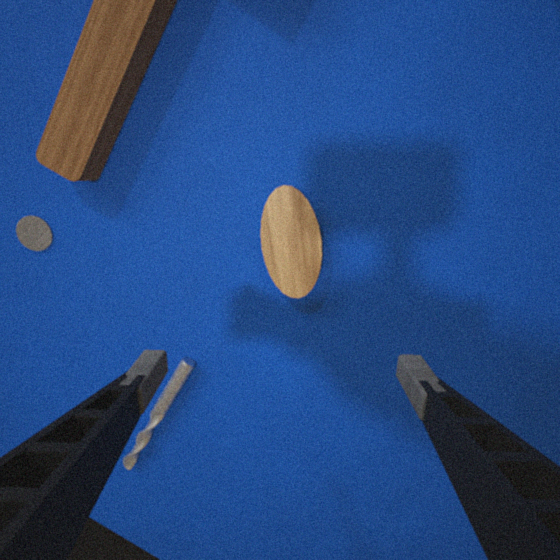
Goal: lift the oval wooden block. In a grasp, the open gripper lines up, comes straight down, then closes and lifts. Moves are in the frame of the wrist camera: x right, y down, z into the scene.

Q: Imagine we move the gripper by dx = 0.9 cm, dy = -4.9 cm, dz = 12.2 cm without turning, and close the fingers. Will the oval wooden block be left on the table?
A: No

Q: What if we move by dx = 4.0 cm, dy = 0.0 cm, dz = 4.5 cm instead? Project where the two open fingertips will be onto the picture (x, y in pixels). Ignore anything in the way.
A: (280, 339) and (449, 342)

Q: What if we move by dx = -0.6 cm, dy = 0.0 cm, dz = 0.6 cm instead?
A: (156, 357) and (374, 361)

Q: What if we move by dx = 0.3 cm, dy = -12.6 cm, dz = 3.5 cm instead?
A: (199, 65) and (377, 67)

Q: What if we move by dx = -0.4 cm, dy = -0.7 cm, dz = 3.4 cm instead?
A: (182, 327) and (362, 330)
